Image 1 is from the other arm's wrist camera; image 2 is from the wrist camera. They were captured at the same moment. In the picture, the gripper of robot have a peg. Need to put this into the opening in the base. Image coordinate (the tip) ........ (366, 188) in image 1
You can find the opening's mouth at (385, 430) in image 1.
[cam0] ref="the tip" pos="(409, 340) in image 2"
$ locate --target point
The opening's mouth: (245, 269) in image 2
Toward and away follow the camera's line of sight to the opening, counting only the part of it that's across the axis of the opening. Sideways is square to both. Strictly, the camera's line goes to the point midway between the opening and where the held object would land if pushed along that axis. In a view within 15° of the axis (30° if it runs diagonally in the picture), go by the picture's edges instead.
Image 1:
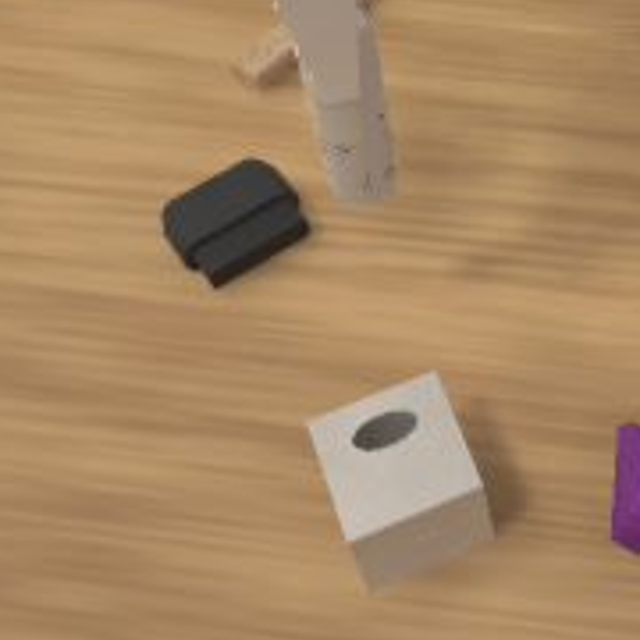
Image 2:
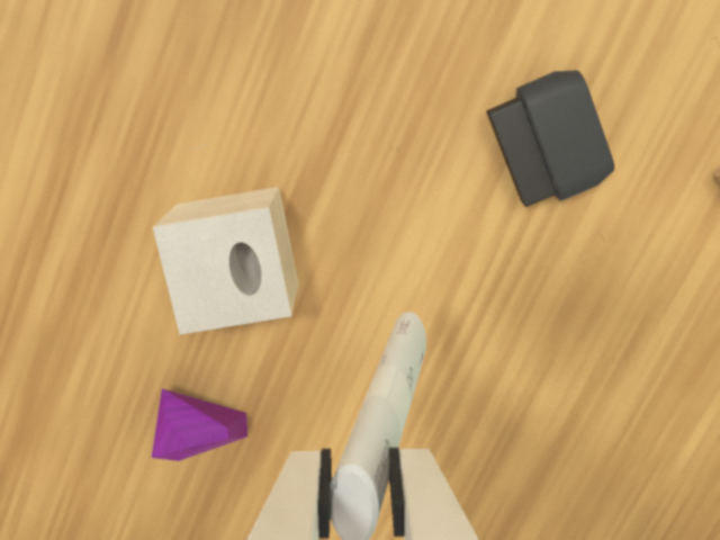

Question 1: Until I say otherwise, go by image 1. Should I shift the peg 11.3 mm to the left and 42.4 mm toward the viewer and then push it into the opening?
No. Tilt the peg's tail end 11° away from the viewer, pivoting on its tip. Twist it 9° anticlockwise, as seen from its tail end. Then make that move, and push it straight in.
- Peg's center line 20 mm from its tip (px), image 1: (357, 146)
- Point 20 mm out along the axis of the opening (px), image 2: (234, 291)
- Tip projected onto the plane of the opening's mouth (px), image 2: (401, 294)
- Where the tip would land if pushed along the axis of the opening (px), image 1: (389, 272)
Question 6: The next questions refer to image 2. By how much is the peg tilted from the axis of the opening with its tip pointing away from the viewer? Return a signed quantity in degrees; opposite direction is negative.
-4
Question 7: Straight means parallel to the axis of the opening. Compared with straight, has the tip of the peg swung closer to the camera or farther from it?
closer
